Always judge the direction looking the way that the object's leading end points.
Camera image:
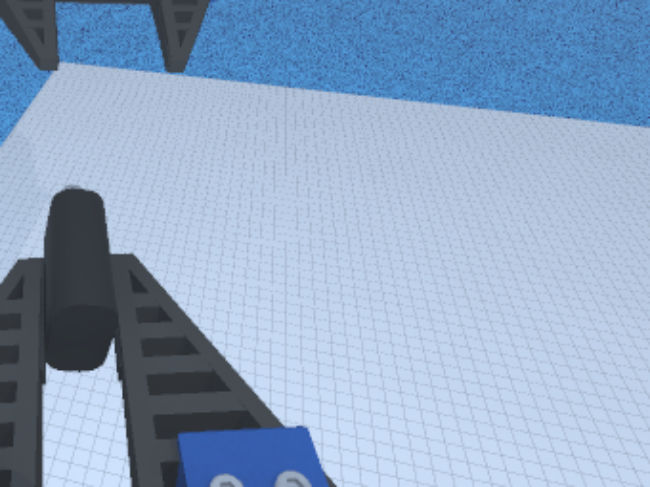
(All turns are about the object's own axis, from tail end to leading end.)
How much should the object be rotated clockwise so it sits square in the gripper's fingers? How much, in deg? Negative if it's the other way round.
-12
